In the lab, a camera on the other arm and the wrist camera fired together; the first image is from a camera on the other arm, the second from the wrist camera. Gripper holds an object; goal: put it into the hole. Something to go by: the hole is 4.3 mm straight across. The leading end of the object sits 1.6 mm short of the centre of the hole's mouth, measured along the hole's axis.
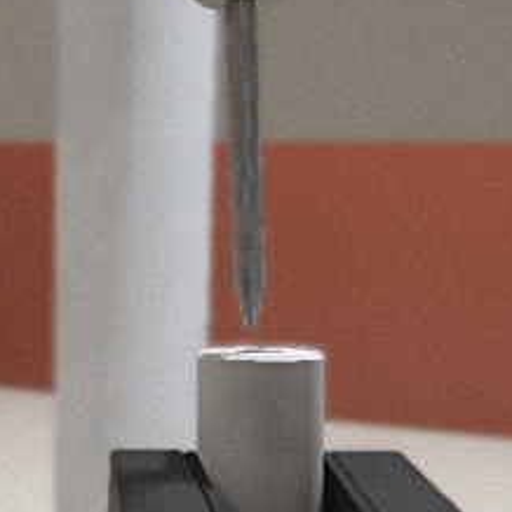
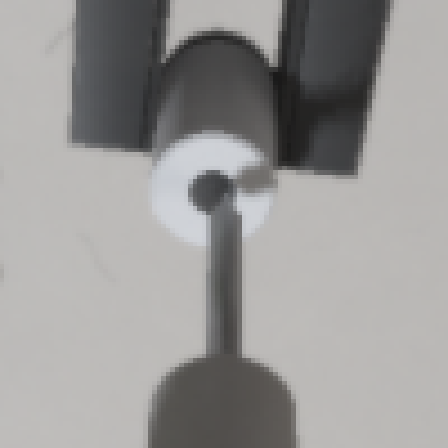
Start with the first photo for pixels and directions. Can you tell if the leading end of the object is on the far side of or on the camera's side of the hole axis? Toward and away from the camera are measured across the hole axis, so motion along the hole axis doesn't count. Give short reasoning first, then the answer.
The first photo: leading end at (250, 334), hole at (260, 351)
The second photo: leading end at (225, 194), hole at (213, 192)
Let g be the gap along the axis, d the offset away from the first photo's camera, and s the offset to the right in the first photo
s ≈ -0.8 mm
In the first photo it looks 1.6 mm out along the axis: 1.0 g + 0.07 d = 1.6
In the second photo it looks 0.1 mm out along the axis: 0.42 g + 0.86 d - 0.28 s = 0.1
Solving: g = 1.7 mm, d = -1.0 mm
Answer: camera's side

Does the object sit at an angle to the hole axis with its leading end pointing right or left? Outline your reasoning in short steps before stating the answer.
Leading end at (250, 334)
20 mm back along its center line: (243, 112)
If it were straight, that would be at (252, 109)
The difference has a component of 9.3 px left
At about 11.54 px/mm, that's 9.3 / 11.54 = 0.8 mm
Its back end leans asin(0.8 / 20) = 2° that way, so its leading end points right
Answer: right

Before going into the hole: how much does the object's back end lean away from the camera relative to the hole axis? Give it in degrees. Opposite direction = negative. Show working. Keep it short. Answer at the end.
If it were straight, the object would be seen about 87° from end-on
It's seen about 92° from end-on
Its back end leans 92 - 87 = 5° away from the camera, so its leading end points towards the camera
Answer: 5

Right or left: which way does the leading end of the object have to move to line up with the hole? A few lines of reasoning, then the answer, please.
Leading end at (250, 334), hole at (260, 351)
Gap along the axis ≈ 1.6 mm
Pushed straight in, it lands at (250, 352)
Its miss has a component of 9.5 px left
Scale that way ≈ 11.55 px/mm
Offset = 9.5 / 11.55 = 0.8 mm
Answer: right

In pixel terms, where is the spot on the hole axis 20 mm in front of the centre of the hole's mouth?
(262, 128)

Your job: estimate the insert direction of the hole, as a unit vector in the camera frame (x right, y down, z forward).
[0.00, 1.00, 0.03]

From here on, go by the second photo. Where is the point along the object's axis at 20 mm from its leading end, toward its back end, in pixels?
(223, 323)

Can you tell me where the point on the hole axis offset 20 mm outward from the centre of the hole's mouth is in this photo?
(208, 298)

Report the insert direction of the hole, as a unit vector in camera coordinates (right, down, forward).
[0.03, -0.45, 0.89]

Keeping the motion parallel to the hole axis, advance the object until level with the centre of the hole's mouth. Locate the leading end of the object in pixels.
(225, 186)
